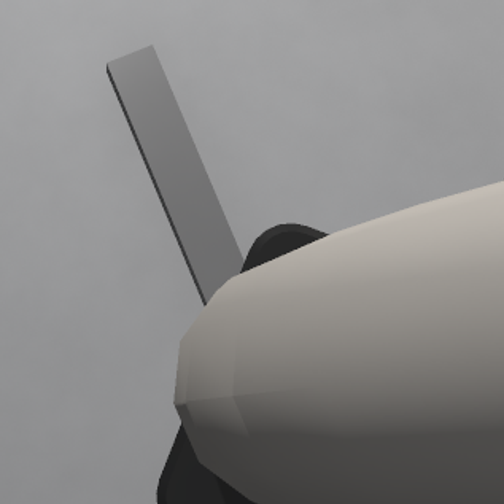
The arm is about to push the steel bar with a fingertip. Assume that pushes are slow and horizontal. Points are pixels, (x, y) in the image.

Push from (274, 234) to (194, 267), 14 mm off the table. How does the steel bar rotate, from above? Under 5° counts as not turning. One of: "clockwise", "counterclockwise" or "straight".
clockwise
